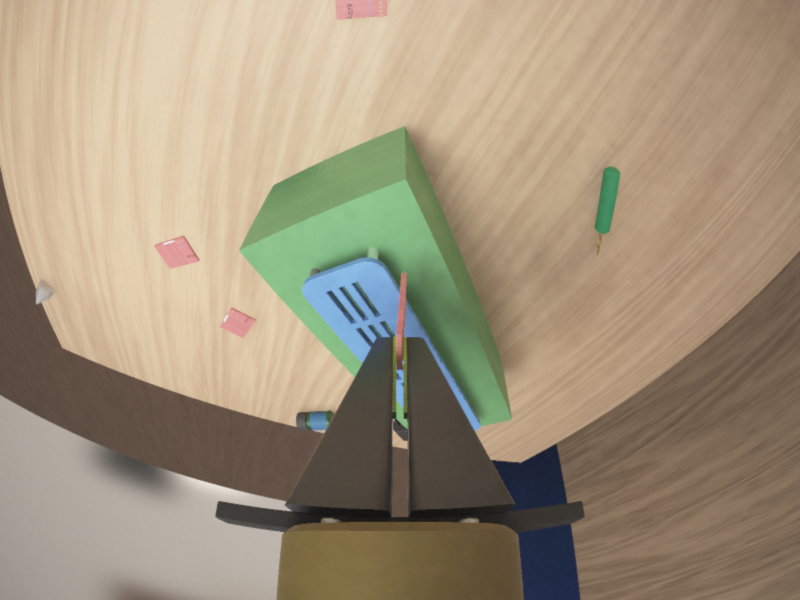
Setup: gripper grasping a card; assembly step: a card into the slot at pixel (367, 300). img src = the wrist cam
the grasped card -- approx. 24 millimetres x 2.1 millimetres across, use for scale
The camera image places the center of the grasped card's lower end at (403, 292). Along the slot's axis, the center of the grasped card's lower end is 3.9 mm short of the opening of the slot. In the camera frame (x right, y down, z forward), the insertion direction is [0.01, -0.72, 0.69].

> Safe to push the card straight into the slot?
No. Swing the card's tail end 3 degrees to the right, pivoting on its leading end. Roll it 23 degrees anticlockwise, as seen from its tail end. Shift the card 16 mm to the left and 10 mm further from the camera. Then slide it straight in.
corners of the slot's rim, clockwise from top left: (351, 284), (357, 282), (381, 316), (376, 317)
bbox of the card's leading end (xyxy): [401, 272, 406, 310]
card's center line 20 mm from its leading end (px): (401, 329)
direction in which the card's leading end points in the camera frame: [0.06, -0.74, 0.67]
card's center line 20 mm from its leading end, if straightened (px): (403, 328)
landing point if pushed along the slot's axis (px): (403, 286)
